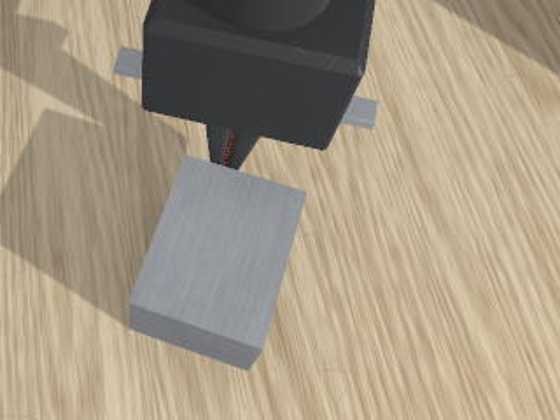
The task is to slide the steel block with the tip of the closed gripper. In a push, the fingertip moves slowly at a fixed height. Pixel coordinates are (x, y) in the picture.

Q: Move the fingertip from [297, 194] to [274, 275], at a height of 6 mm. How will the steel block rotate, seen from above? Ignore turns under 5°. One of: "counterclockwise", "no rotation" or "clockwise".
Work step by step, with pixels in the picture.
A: In the picture, it goes mostly down.
The center of mass is at [216, 261]. Projected to the push's height, it's at [213, 272].
The push's line passes right of the center of mass.
Pushing down, right of the center of mass, turns it clockwise.
Answer: clockwise
